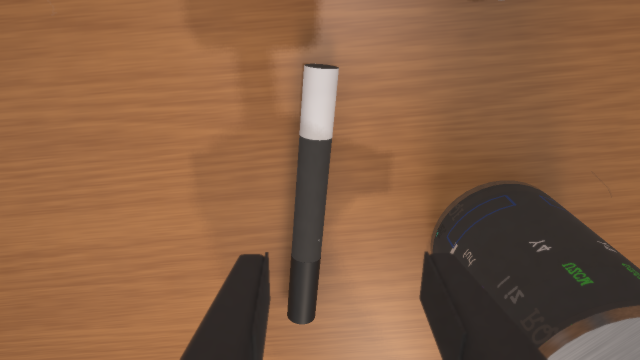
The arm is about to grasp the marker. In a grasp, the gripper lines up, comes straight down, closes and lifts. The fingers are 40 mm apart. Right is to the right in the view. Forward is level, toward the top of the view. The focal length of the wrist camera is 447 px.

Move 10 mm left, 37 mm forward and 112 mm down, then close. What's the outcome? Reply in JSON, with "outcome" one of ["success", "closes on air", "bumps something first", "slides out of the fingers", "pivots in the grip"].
{"outcome": "success"}

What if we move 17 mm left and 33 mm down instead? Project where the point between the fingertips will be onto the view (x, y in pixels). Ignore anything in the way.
(287, 219)

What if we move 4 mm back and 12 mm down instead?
(342, 265)

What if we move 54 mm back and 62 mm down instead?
(331, 298)

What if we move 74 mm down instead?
(331, 174)

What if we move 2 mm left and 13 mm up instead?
(342, 307)

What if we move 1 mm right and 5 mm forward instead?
(349, 258)

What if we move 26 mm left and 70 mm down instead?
(268, 178)

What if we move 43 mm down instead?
(335, 205)
